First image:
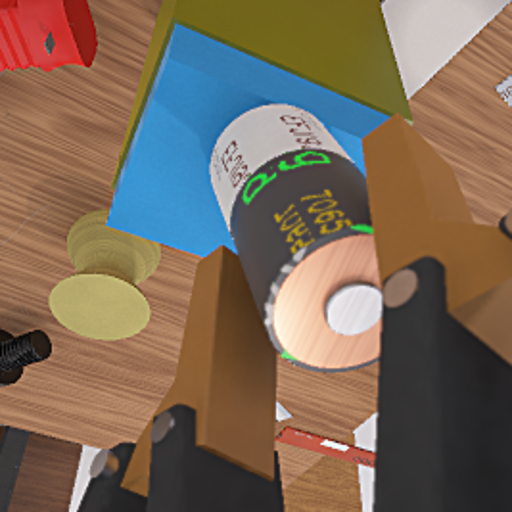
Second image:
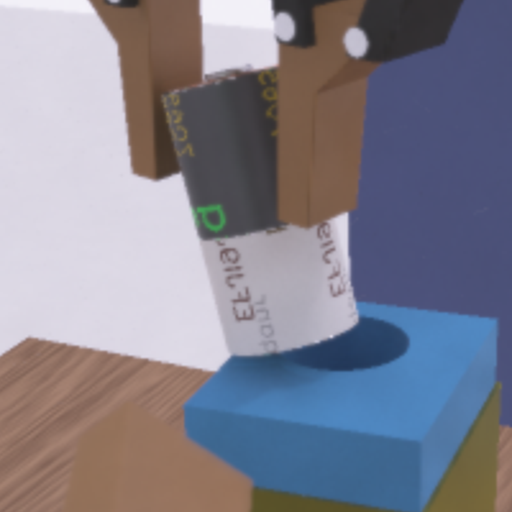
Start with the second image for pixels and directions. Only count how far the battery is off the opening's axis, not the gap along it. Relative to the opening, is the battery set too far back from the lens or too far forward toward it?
Too far forward toward the lens, 5.3 mm.
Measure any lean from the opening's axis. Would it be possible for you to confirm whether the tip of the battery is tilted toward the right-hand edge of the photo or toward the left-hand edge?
It is tilted toward the right-hand edge.
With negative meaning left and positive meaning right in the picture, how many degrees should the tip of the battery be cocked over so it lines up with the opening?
-12°
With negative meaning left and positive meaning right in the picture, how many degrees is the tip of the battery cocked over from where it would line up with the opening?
12°
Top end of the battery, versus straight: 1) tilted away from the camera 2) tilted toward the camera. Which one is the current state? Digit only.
1
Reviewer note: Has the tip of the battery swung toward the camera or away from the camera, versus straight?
The tip has swung 12° toward the camera.
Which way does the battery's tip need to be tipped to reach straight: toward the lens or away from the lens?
Away from the lens, by 12°.
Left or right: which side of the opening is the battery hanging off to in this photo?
left
